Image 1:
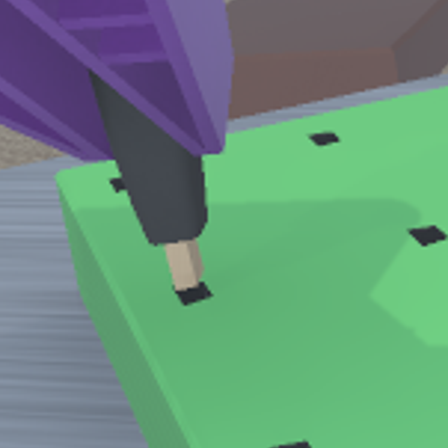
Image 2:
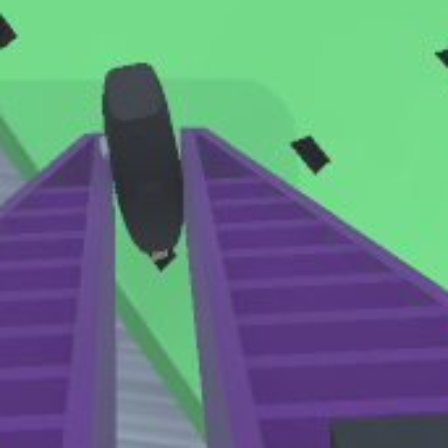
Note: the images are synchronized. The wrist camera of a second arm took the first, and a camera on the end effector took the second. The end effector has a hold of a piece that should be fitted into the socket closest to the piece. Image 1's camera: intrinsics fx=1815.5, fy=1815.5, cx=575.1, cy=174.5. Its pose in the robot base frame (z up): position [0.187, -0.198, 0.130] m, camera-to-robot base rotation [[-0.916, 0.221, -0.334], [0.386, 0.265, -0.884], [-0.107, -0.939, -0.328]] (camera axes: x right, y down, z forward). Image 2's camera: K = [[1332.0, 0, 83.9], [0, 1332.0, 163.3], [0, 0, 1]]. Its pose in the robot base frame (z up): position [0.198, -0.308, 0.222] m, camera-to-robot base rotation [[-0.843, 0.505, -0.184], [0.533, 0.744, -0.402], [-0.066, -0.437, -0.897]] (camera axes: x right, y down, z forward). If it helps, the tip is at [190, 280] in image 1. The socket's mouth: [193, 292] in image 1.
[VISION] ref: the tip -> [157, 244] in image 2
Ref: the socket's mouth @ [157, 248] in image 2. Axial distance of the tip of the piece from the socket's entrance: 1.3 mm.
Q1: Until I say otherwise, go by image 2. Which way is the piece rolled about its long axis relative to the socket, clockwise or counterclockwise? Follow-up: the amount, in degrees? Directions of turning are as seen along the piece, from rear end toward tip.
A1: clockwise, 23°
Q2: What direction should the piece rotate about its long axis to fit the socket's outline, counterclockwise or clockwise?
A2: counterclockwise
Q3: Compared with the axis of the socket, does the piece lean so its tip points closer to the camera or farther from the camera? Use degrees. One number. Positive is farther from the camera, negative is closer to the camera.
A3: 1
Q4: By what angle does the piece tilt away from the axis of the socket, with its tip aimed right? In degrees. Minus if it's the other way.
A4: 2
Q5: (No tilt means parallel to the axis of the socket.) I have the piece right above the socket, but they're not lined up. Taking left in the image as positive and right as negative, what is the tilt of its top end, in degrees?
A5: 2°
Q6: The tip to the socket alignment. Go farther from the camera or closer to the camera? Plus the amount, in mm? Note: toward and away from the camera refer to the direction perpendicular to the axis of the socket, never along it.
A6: 0.0 mm
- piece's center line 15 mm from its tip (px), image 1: [154, 132]
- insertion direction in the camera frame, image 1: [0.11, 0.94, 0.33]
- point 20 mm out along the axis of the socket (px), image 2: [155, 180]
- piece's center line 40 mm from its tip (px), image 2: [134, 97]
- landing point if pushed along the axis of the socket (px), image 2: [157, 248]
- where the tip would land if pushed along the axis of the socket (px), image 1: [193, 292]
